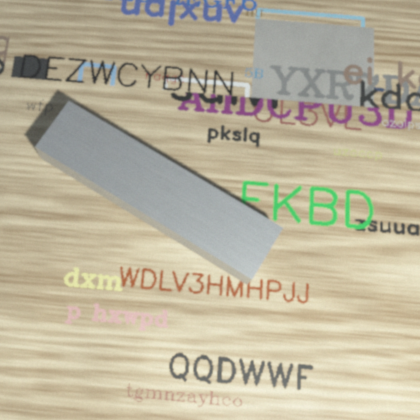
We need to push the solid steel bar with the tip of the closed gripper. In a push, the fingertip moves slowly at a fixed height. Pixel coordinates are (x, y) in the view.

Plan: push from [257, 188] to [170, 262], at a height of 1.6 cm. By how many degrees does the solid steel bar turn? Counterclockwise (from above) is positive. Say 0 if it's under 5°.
-35
